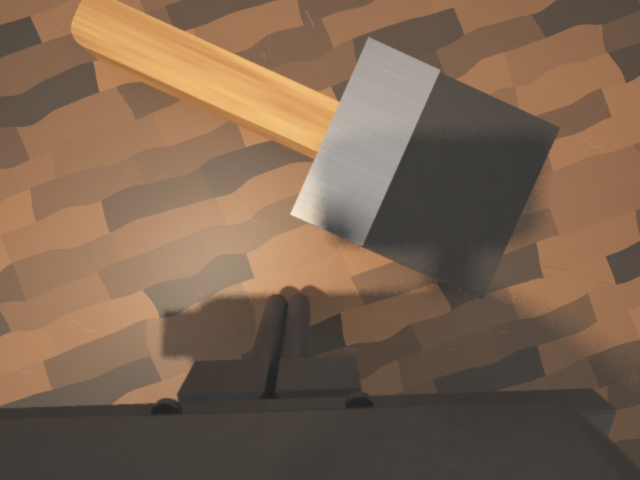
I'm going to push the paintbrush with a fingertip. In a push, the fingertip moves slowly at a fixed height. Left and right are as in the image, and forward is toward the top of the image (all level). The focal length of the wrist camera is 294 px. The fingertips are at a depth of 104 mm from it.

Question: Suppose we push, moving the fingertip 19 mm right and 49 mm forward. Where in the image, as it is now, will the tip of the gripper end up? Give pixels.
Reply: (341, 173)

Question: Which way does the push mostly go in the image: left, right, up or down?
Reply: up

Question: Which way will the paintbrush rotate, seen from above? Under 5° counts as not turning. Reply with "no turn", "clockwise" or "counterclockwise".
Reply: no turn
